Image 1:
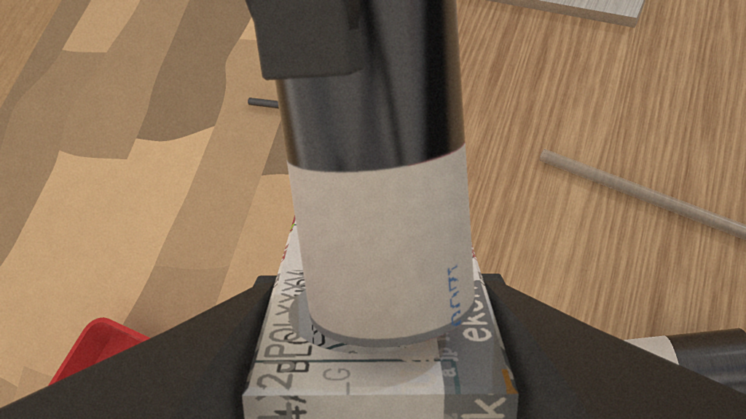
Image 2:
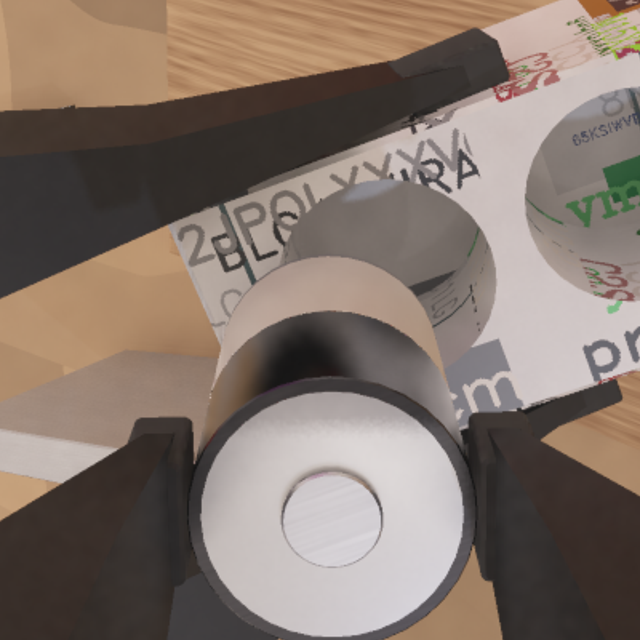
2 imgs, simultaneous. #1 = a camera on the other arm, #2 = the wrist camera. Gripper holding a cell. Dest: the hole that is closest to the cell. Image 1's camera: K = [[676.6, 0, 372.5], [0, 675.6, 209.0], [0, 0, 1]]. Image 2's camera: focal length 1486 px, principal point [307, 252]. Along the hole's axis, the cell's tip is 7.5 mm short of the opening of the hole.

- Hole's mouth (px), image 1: [365, 309]
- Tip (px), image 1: [392, 306]
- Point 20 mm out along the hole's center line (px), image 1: [364, 226]
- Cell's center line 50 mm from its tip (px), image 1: [365, 52]
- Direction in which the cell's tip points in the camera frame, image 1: [0.10, 0.94, 0.31]
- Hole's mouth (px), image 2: [386, 284]
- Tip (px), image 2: [329, 358]
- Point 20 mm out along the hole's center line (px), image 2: [388, 333]
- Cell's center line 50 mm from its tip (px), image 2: [331, 480]
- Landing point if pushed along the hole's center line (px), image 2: [330, 339]
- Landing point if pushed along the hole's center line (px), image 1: [392, 338]

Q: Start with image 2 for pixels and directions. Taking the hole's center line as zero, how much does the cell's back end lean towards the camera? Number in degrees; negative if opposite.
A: 6

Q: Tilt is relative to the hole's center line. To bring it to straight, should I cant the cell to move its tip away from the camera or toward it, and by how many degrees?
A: Tip toward the camera, 6°

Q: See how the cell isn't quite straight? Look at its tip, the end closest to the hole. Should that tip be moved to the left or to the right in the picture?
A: Right

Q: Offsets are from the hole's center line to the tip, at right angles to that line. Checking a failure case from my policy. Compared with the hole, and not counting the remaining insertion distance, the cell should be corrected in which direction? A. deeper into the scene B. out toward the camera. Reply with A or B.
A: B

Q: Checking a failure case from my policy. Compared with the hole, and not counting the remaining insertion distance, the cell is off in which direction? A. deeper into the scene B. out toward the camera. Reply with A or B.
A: A

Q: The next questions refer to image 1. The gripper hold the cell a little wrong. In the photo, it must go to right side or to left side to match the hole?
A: Left side

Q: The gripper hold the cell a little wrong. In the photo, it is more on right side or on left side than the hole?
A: Right side
